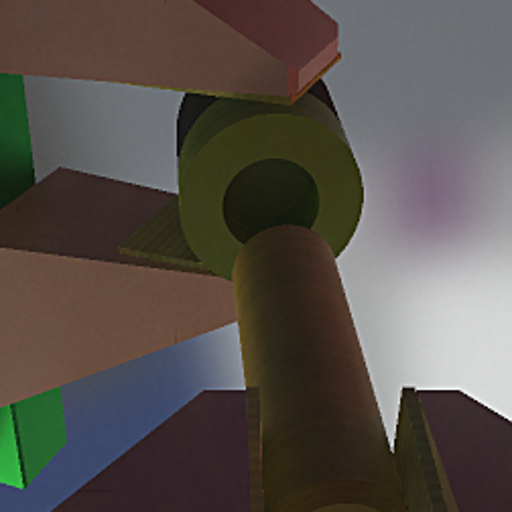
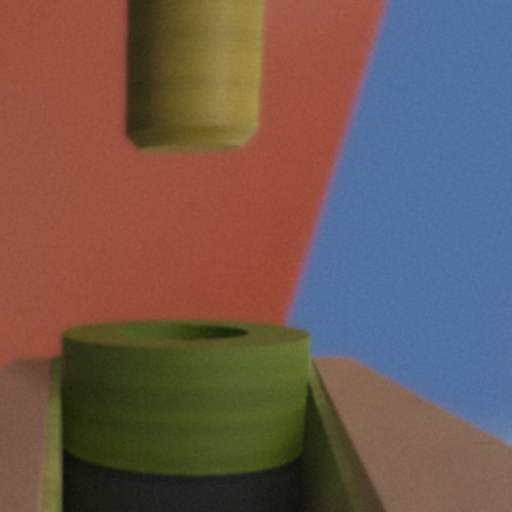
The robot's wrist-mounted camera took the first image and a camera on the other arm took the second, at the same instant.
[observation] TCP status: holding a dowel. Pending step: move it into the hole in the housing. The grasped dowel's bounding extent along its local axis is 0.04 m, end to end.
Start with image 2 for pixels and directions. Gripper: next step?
It's lined up and straight, so push it straight in.
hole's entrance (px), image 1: (271, 205)
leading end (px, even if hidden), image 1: (282, 267)
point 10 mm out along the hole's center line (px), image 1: (279, 247)
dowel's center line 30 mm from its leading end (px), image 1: (321, 455)
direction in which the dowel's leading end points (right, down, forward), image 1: [-0.01, -0.64, 0.77]
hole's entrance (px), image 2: (182, 331)
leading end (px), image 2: (189, 148)
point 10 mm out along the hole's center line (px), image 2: (186, 205)
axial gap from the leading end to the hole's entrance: 14.2 mm
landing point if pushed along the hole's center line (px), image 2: (183, 331)
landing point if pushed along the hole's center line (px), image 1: (270, 206)
